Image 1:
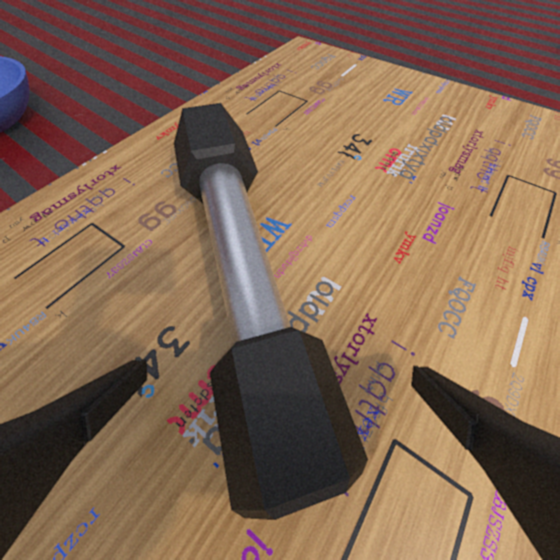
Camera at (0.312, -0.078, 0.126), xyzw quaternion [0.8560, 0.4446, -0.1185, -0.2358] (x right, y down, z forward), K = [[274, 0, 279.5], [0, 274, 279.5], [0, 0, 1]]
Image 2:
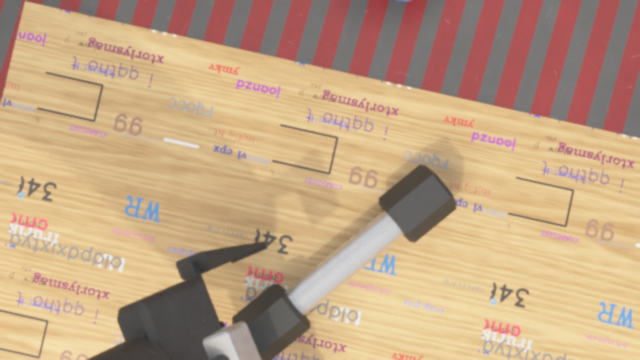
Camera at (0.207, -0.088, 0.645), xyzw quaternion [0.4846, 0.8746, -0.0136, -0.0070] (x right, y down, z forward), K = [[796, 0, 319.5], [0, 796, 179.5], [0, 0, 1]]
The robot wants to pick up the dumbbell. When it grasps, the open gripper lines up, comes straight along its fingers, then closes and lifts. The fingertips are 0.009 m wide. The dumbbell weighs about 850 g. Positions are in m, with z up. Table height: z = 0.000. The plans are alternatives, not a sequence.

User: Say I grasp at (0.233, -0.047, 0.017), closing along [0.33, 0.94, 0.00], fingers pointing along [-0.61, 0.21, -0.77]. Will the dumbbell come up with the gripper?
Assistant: Yes

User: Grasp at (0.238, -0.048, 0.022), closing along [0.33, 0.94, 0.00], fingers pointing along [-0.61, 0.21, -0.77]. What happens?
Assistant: It's held firmly, and lifts cleanly.

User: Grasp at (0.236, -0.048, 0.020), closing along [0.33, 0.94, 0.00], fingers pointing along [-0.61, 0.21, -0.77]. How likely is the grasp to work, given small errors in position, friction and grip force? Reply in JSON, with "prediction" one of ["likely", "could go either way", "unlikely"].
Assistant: {"prediction": "likely"}

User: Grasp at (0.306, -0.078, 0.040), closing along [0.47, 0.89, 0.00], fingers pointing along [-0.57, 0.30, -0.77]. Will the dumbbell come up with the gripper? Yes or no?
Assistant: No

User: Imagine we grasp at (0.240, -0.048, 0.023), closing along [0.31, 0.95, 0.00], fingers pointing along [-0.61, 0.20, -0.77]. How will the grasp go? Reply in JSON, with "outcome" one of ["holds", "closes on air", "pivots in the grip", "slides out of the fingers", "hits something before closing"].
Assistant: {"outcome": "holds"}

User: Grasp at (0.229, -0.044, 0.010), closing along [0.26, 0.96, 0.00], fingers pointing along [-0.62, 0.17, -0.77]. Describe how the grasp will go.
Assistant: It's held firmly, and lifts cleanly.

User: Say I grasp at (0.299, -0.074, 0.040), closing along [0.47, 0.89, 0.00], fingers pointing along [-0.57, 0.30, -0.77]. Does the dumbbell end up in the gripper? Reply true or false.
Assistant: false

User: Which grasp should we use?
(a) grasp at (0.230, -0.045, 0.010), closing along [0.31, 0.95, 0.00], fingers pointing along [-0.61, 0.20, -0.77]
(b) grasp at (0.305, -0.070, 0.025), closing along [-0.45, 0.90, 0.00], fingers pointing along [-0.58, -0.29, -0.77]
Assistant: (a)
